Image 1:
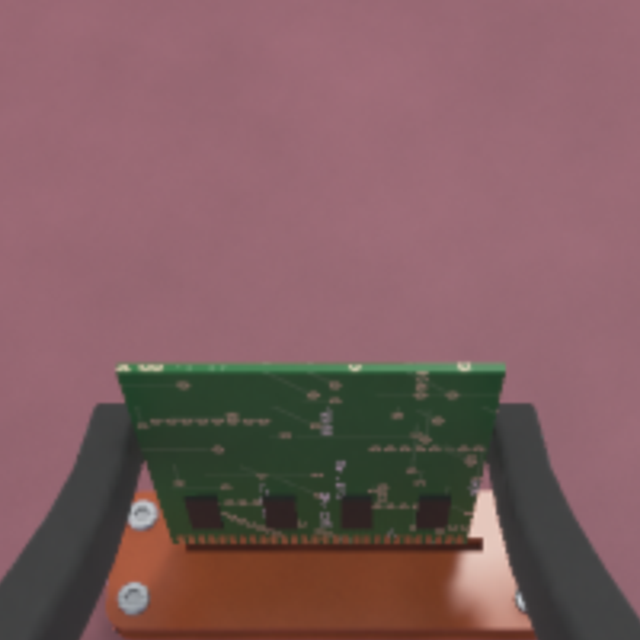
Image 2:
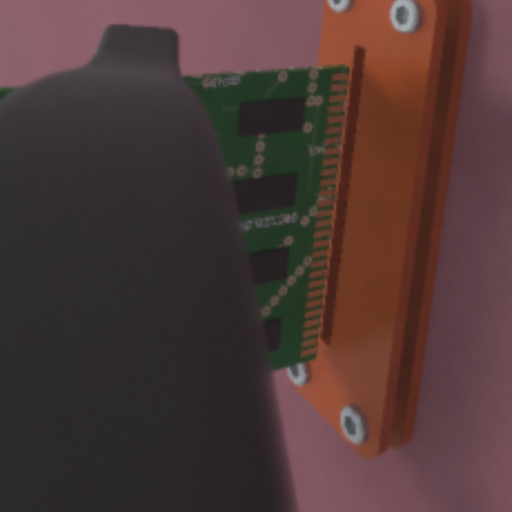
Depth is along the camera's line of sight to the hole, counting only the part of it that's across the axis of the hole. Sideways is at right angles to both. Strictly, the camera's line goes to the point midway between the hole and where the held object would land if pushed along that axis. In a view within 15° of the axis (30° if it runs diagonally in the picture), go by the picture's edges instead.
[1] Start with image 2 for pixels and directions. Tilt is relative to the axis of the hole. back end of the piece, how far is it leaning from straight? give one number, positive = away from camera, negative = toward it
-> +2°
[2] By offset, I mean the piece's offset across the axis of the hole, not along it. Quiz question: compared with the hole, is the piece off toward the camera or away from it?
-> Away from it
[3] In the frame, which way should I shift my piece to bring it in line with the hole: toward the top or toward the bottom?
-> top
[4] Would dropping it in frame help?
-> No
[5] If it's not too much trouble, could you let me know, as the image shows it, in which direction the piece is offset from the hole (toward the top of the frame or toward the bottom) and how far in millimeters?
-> Toward the bottom of the frame, 2 mm
